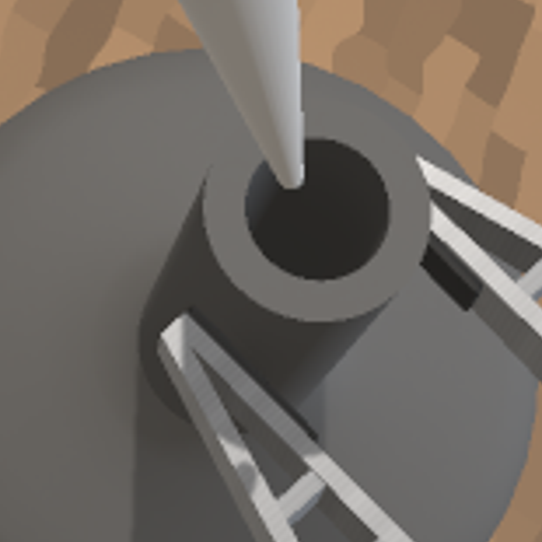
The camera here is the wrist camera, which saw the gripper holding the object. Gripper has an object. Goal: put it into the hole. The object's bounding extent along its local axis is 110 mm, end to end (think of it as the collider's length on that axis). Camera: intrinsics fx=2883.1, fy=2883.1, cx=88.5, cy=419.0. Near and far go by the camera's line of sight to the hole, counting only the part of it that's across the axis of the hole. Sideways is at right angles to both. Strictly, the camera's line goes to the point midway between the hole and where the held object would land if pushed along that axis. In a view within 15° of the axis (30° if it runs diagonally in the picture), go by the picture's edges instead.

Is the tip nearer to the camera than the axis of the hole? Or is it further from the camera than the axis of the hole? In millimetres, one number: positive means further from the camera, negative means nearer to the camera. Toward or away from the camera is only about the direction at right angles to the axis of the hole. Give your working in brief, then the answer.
Tip at (290, 176), hole at (317, 209)
Gap along the axis ≈ 11.9 mm
Pushed straight in, it lands at (265, 219)
Its miss has a component of 35.8 px nearer to the camera
Scale that way ≈ 13.32 px/mm
Offset = 35.8 / 13.32 = 2.7 mm
Answer: -2.7

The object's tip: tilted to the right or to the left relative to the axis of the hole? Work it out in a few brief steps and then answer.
Tip at (290, 176)
20 mm back along its center line: (261, 70)
If it were straight, that would be at (340, 92)
The difference has a component of 78.9 px to the left
At about 16.28 px/mm, that's 78.9 / 16.28 = 4.8 mm
Its tail end leans asin(4.8 / 20) = 14° that way, so its tip points to the right
Answer: Right
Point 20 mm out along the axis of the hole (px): (366, 133)
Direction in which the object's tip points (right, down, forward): [0.16, 0.25, 0.96]
